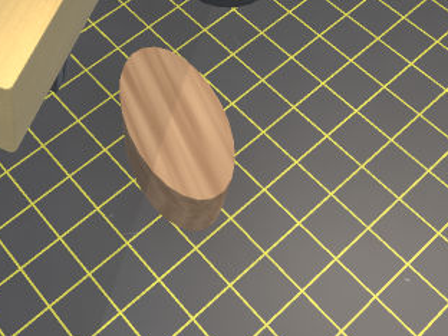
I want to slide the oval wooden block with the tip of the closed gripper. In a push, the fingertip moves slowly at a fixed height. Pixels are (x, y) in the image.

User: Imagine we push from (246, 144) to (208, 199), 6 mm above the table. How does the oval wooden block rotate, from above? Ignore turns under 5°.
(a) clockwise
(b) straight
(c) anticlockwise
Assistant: a
